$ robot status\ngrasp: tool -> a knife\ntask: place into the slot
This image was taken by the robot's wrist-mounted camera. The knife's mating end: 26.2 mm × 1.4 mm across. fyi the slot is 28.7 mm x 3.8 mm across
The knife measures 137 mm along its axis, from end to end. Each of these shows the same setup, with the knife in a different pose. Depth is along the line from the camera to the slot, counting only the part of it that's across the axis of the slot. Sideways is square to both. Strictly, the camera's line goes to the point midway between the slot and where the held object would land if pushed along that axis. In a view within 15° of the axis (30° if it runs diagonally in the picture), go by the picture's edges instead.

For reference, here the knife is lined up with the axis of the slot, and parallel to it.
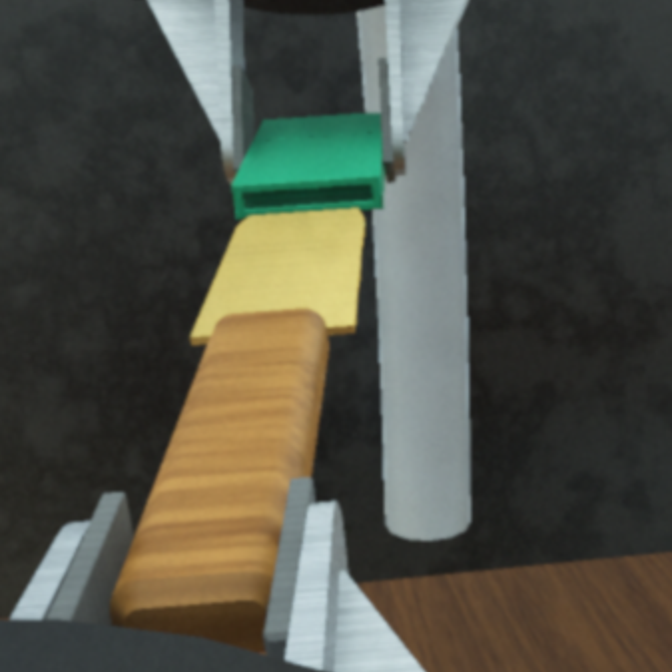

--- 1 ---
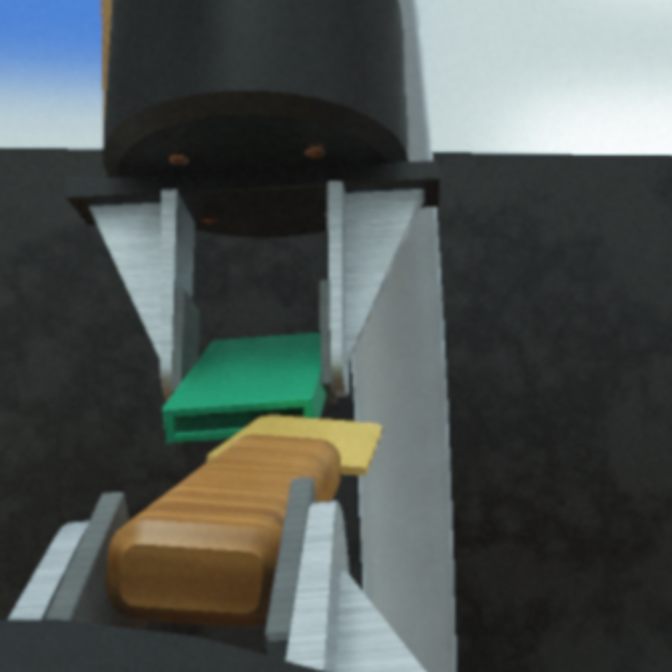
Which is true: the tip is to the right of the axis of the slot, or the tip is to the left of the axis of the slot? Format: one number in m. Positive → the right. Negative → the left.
+0.0175
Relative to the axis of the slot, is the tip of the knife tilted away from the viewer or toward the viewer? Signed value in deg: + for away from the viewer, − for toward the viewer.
+10
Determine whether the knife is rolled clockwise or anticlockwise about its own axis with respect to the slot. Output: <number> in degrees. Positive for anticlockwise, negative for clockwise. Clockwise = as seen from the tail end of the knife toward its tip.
-9
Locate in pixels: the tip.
(324, 421)
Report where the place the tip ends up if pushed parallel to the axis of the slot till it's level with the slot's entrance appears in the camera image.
(324, 420)

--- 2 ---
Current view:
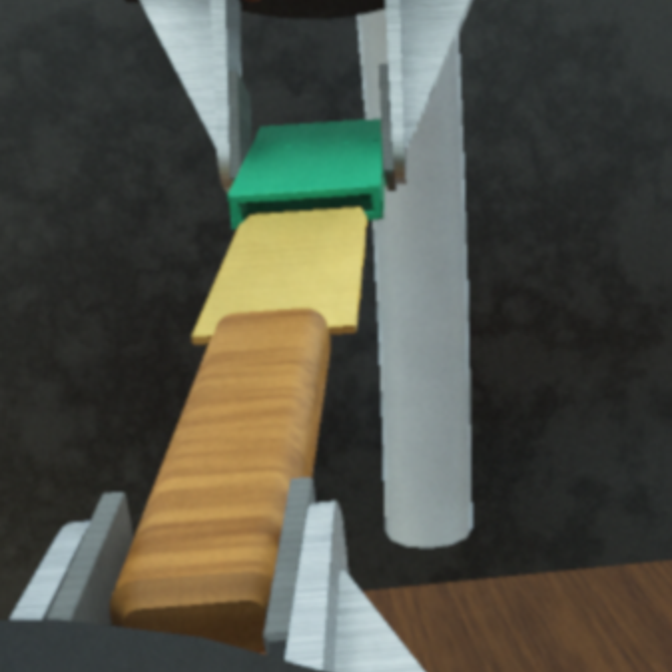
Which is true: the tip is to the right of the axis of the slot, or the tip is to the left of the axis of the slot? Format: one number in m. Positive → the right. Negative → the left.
+0.0002
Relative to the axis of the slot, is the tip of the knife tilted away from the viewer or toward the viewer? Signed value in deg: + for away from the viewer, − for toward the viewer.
0
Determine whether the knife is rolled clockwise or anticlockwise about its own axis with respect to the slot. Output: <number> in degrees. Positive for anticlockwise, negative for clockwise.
0
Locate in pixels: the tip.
(306, 212)
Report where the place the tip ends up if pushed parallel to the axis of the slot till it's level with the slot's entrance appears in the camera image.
(307, 206)

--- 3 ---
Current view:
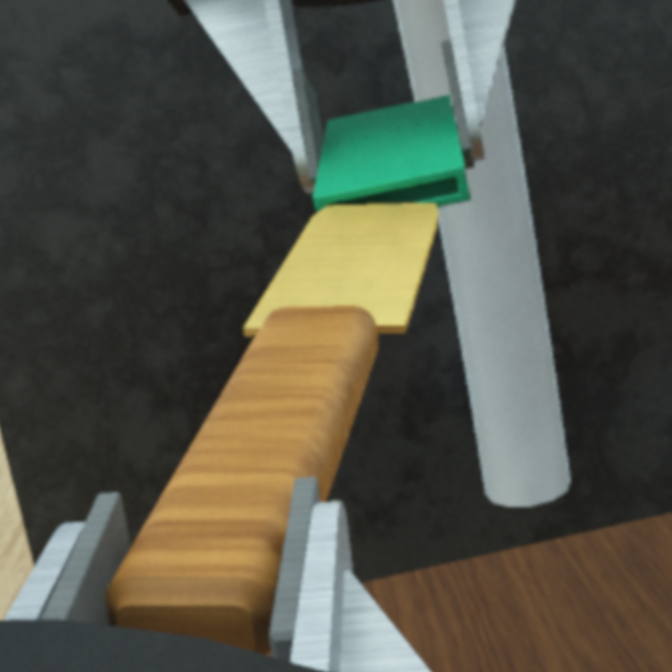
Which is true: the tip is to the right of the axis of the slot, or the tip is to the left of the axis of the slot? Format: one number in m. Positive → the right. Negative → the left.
-0.0024
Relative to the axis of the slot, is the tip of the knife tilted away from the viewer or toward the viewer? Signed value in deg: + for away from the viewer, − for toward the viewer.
+1
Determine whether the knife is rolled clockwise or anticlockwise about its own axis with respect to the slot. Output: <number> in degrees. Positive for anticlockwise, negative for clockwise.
-8
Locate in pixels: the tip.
(381, 206)
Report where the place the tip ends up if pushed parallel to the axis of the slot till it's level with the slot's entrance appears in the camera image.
(381, 202)
